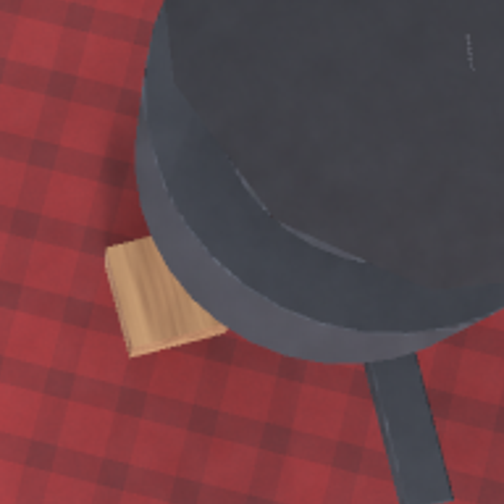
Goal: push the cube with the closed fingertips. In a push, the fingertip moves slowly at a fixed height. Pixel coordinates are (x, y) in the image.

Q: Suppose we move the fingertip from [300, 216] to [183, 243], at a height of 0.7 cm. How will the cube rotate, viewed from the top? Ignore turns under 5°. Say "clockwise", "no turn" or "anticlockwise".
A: anticlockwise

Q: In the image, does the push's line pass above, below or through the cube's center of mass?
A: Above it

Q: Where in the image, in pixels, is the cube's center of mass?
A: [166, 291]

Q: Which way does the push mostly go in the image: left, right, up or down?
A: left
